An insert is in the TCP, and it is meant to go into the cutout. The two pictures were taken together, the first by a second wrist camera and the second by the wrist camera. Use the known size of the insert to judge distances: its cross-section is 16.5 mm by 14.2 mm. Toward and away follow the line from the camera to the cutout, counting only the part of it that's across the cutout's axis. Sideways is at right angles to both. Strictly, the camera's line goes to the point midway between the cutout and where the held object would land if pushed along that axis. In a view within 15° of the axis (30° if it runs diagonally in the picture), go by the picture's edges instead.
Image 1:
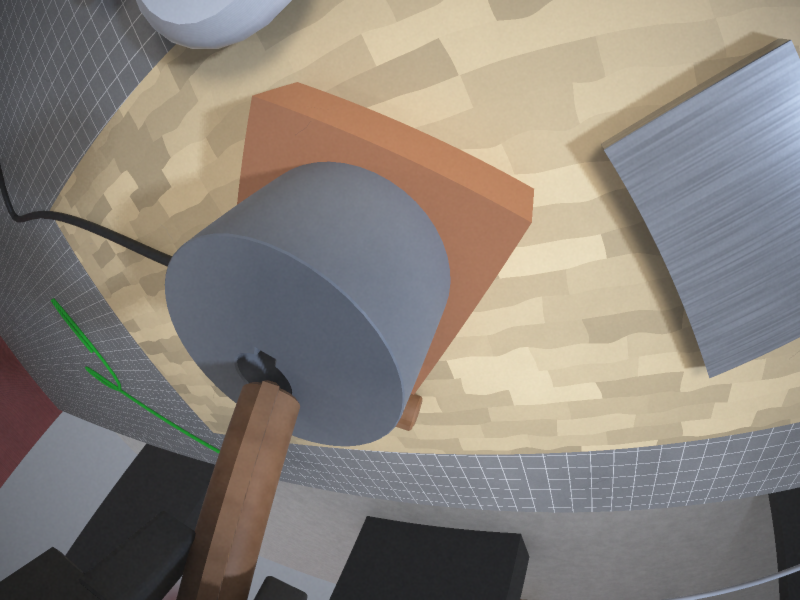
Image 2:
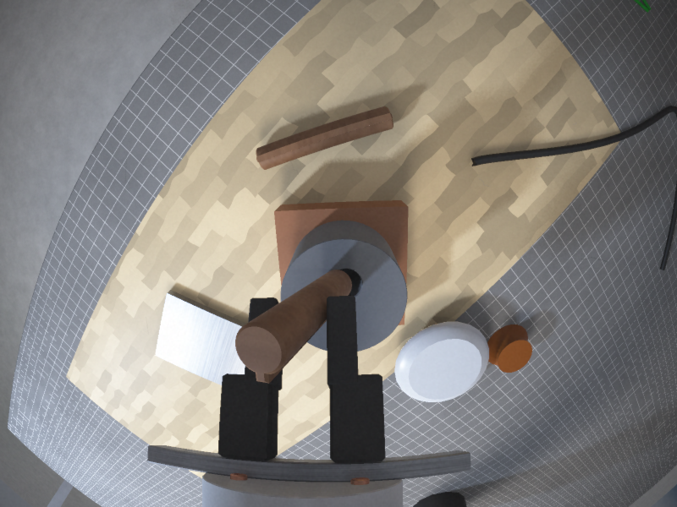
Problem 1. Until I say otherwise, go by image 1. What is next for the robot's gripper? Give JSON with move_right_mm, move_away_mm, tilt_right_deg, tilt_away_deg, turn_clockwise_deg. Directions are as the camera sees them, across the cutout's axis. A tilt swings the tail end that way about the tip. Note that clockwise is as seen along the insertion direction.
{"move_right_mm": -4.1, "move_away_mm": 0.1, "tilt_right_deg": -15, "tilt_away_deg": -8, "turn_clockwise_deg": 0}
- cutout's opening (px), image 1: (262, 378)
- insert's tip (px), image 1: (272, 394)
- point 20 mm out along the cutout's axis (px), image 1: (215, 444)
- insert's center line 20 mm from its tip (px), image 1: (246, 475)
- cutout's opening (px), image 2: (345, 284)
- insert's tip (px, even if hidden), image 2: (337, 284)
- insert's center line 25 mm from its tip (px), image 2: (321, 297)
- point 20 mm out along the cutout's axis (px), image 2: (346, 303)
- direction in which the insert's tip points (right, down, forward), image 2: [0.27, -0.14, 0.95]
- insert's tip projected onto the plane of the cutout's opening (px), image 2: (337, 282)
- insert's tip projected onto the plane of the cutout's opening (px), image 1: (276, 388)
